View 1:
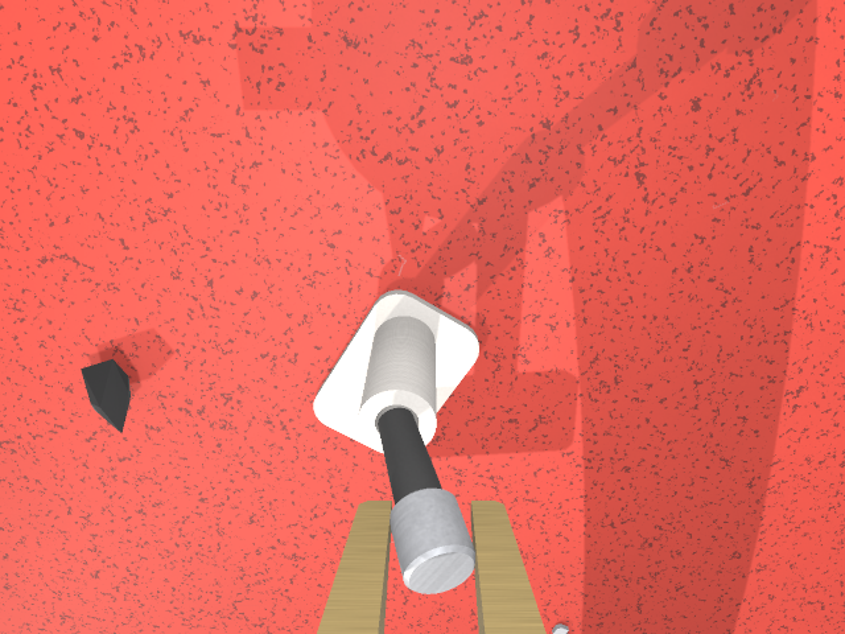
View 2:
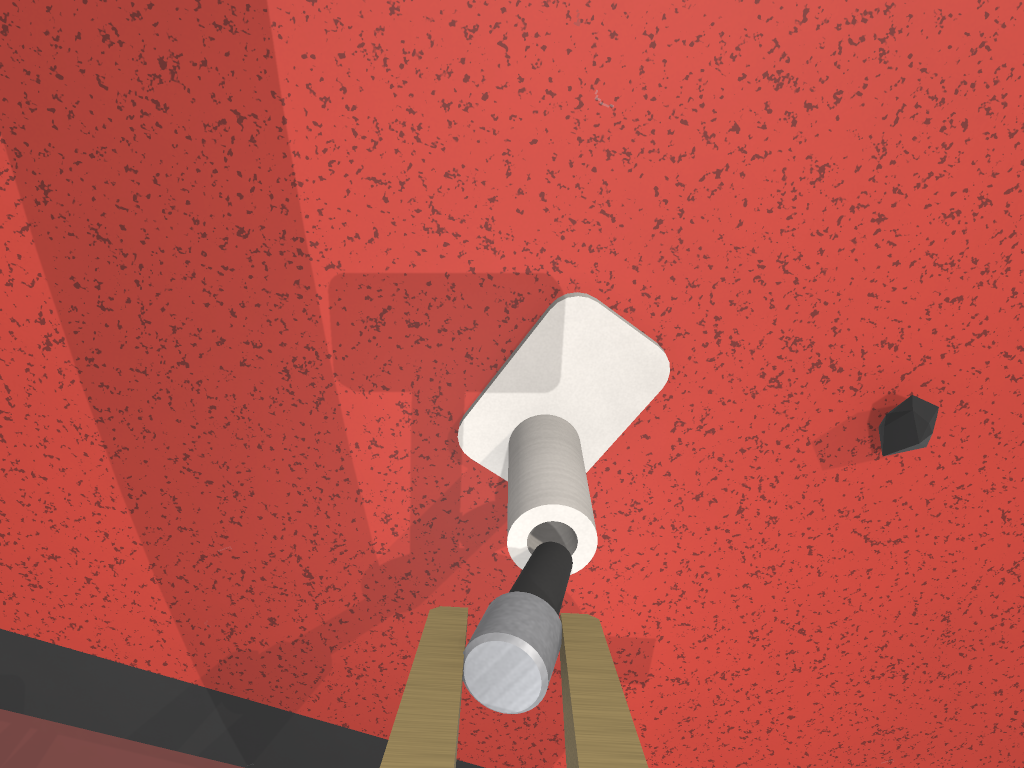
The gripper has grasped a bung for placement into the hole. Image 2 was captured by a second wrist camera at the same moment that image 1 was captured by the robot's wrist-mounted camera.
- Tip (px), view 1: (395, 421)
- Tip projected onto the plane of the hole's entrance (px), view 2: (551, 552)
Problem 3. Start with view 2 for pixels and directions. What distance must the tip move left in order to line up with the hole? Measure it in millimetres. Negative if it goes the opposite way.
-0.4
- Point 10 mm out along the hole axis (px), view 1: (395, 445)
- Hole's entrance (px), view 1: (397, 423)
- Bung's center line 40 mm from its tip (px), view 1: (434, 549)
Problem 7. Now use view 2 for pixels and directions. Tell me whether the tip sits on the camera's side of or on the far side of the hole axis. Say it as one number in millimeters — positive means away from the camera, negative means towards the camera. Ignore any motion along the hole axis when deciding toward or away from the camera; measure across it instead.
3.0
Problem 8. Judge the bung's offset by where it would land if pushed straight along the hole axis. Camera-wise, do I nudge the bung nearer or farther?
nearer
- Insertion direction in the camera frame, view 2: [0.00, -0.42, 0.91]
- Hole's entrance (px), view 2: (552, 542)
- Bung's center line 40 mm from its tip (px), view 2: (510, 658)
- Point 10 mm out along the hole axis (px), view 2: (554, 569)
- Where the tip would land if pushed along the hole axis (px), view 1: (396, 414)
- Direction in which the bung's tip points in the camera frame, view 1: [-0.26, -0.56, 0.79]
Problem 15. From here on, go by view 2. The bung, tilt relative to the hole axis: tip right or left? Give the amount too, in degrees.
Right, 13.2°
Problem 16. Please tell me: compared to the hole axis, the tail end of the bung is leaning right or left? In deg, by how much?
Left, 13.2°
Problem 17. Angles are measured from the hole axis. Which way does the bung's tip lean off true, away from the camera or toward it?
Away
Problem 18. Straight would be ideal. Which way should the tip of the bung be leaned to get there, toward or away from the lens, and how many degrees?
Toward the lens, 12.7°
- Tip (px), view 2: (552, 560)
